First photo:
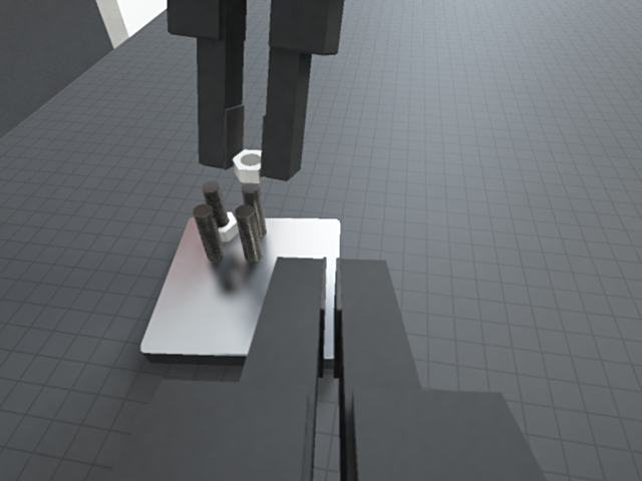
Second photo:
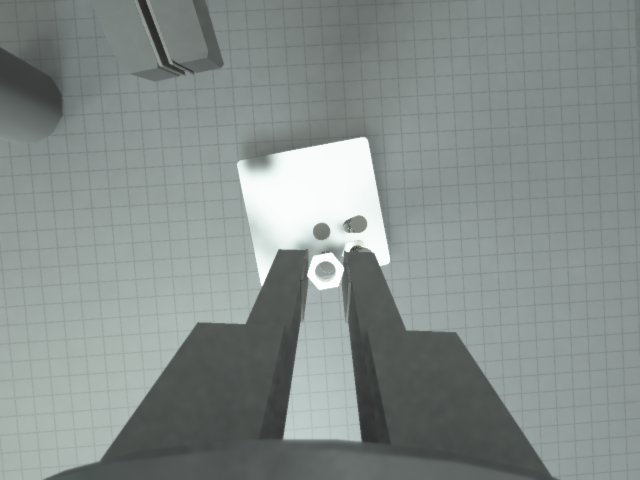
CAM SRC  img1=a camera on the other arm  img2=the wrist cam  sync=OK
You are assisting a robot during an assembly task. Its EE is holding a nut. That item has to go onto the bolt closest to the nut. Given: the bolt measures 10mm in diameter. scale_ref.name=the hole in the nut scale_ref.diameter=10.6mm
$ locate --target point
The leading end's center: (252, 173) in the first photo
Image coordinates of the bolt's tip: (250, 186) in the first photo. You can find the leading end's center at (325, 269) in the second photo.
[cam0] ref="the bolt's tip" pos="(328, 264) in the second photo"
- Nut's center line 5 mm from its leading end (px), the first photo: (251, 165)
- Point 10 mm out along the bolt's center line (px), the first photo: (247, 171)
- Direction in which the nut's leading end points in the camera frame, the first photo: [-0.03, 0.68, 0.73]
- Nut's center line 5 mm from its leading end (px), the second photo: (325, 270)
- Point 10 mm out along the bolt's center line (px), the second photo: (329, 266)
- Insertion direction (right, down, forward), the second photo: [-0.02, -0.02, 1.00]
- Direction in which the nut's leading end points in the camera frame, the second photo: [0.02, -0.03, 1.00]
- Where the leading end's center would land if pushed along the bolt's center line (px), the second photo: (324, 267)
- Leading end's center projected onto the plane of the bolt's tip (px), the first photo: (254, 185)
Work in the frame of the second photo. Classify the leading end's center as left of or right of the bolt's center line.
Left
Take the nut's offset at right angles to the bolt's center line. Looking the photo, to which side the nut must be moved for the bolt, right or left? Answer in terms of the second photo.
Right
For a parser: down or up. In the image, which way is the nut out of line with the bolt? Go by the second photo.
down
